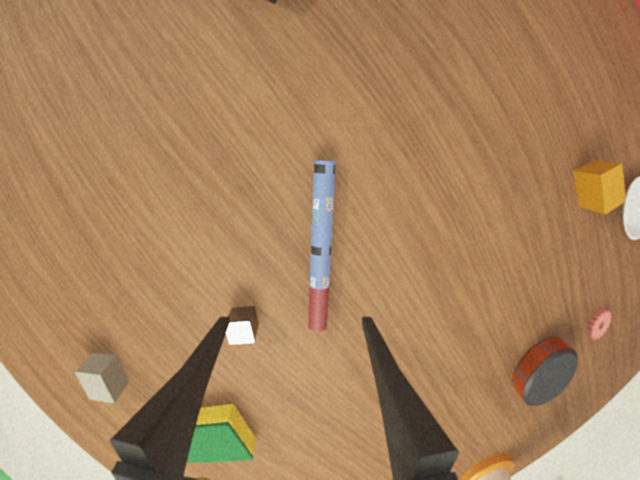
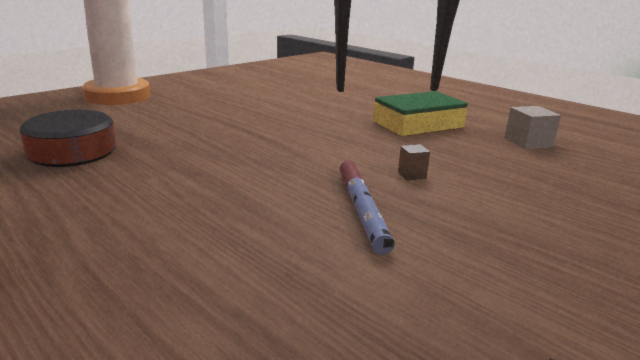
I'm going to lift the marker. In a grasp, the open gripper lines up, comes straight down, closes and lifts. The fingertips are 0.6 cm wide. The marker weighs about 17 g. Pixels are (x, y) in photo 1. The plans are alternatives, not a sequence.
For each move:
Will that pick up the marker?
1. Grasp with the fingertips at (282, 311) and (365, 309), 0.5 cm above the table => Yes
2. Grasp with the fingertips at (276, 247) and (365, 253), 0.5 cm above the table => Yes
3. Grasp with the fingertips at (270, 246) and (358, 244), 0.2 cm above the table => Yes
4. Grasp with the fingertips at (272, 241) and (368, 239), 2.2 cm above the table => No
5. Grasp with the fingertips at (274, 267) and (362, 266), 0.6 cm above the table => Yes
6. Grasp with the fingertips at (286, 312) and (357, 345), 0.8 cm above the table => No
